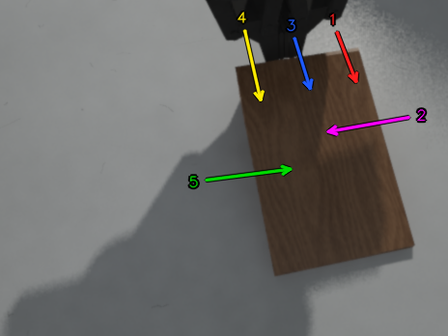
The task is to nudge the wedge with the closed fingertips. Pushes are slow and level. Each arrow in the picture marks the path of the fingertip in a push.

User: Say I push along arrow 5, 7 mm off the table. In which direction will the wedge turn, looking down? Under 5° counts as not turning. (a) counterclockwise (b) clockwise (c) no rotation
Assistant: a
